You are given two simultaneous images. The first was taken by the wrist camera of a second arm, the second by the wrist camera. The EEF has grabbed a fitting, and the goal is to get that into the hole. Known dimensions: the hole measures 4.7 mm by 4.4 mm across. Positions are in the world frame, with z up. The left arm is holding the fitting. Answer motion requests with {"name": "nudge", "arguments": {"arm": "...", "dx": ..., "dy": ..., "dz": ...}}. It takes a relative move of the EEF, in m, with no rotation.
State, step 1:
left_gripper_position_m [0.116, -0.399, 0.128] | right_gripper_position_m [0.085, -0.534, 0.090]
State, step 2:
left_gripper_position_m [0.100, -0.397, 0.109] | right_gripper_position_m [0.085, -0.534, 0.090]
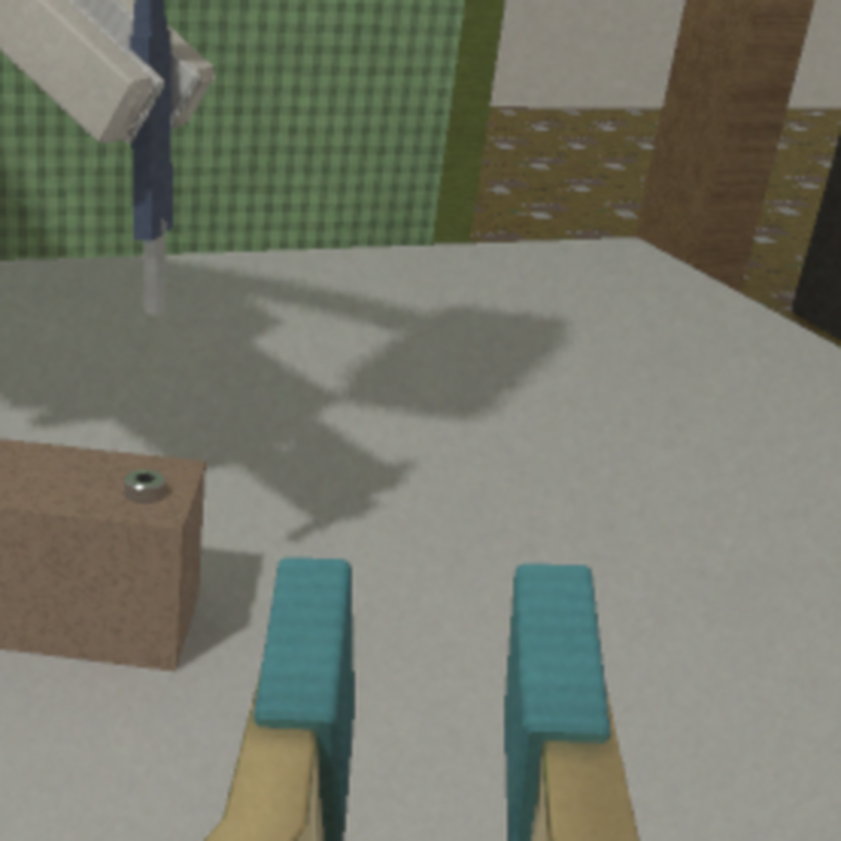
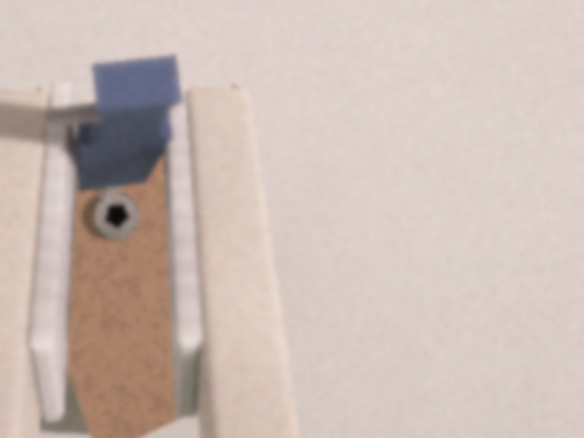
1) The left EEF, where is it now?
[0.100, -0.397, 0.109]
